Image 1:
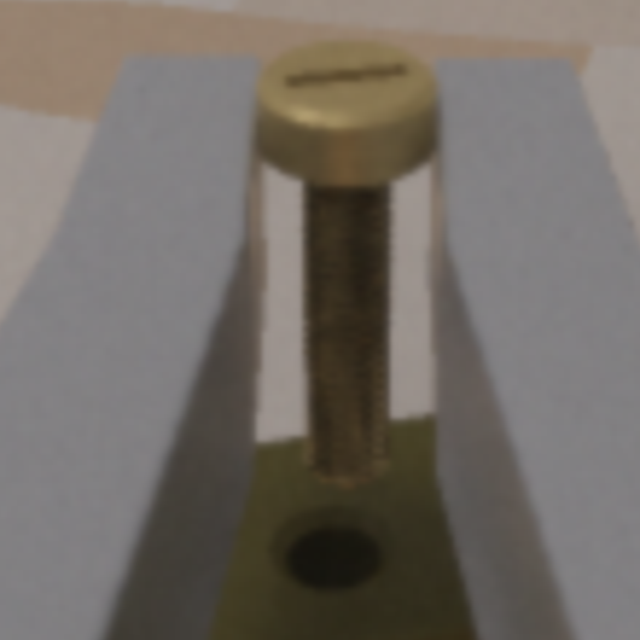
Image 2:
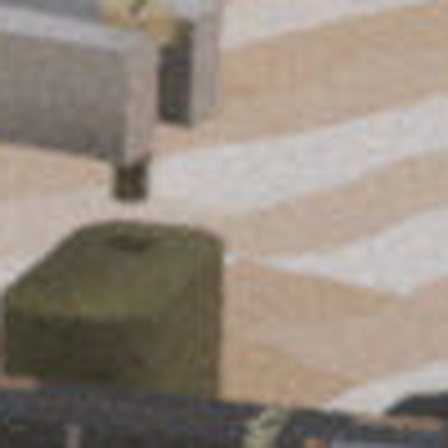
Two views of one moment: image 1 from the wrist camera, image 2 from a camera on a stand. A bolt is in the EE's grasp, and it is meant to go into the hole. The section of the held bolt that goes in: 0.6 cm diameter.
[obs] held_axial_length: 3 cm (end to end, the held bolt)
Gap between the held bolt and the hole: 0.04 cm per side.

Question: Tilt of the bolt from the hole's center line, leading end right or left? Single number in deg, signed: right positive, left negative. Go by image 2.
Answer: -1
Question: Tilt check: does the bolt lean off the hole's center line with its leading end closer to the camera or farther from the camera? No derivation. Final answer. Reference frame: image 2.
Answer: farther
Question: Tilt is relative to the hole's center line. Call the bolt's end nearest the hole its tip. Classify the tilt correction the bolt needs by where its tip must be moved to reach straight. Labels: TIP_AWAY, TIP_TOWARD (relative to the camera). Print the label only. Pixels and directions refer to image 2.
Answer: TIP_TOWARD
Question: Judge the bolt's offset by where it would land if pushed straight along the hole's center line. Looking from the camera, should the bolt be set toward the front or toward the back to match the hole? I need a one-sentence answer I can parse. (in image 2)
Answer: It should be set toward the back.
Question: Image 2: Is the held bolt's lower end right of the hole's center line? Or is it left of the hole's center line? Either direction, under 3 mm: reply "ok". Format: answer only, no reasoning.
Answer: ok
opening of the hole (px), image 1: (332, 547)
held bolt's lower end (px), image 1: (347, 461)
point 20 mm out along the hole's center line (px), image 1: (315, 322)
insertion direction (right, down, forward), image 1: [0.05, 0.89, 0.45]
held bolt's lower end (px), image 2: (129, 198)
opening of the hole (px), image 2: (128, 242)
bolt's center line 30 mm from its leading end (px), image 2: (138, 6)
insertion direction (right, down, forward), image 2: [0.01, 0.98, 0.21]
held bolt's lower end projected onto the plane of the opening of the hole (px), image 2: (129, 245)
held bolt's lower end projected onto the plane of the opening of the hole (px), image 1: (352, 538)
